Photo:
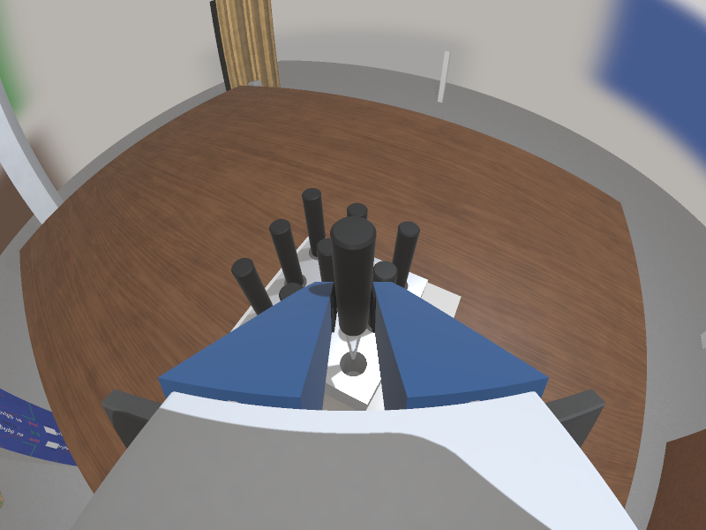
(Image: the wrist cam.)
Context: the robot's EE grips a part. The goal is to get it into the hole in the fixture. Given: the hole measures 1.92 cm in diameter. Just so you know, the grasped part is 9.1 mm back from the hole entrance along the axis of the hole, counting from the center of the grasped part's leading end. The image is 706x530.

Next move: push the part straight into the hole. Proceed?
Yes. It's lined up and straight, so push it straight in.
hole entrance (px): (353, 363)
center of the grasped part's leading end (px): (353, 358)
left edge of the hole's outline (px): (339, 363)
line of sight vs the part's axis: 18°
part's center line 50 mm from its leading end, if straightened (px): (353, 327)
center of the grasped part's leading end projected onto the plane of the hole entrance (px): (353, 362)
